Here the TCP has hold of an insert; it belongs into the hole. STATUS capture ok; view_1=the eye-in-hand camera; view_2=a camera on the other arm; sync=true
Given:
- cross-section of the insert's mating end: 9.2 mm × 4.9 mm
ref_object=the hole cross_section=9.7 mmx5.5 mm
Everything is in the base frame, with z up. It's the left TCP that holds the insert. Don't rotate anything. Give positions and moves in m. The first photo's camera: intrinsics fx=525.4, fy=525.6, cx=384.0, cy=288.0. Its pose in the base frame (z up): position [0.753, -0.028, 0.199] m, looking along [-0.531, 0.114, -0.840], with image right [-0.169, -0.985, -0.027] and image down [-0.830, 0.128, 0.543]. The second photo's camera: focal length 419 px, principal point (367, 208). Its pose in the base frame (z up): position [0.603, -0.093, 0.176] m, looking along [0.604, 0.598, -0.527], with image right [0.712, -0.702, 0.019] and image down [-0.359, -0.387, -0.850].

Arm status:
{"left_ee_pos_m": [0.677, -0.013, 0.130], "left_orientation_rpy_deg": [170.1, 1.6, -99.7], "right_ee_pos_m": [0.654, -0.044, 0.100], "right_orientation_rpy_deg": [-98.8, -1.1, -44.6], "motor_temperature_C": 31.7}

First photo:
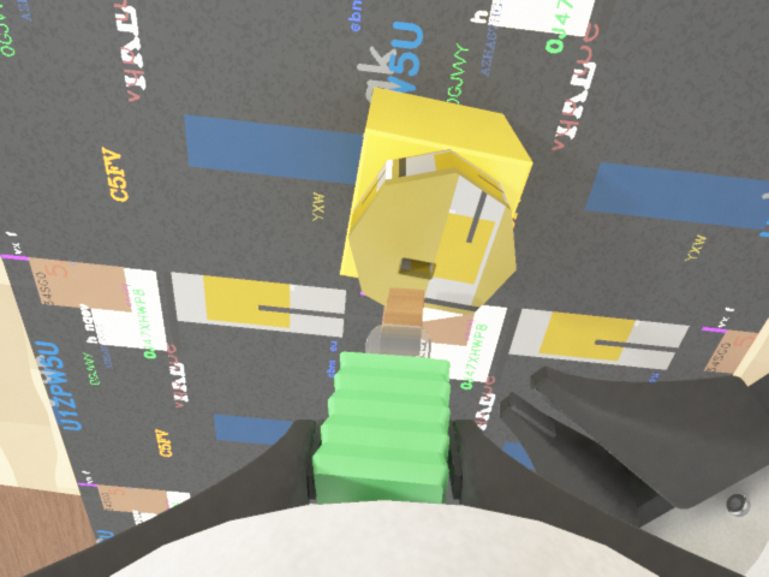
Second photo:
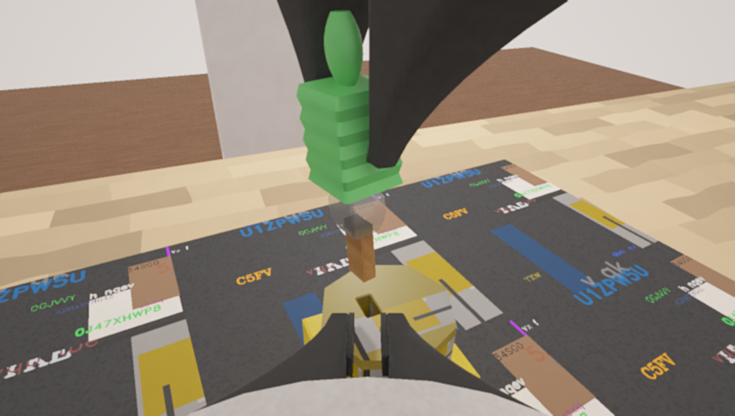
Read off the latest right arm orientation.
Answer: [-98.8, -1.1, -44.6]
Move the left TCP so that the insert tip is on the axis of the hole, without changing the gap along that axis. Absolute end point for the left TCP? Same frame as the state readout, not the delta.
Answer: [0.677, -0.016, 0.130]
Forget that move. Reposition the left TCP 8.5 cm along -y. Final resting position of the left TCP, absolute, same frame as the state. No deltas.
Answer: [0.677, -0.098, 0.130]
